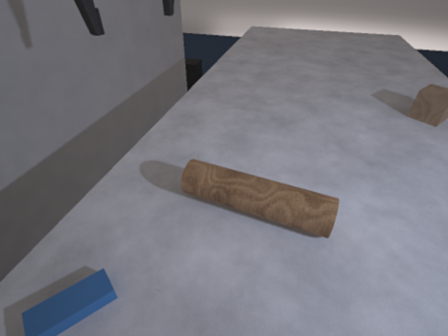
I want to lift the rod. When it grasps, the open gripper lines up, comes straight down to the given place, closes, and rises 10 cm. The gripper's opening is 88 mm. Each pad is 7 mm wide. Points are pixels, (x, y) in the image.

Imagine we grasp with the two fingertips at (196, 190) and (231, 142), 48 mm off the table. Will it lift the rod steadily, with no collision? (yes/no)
no
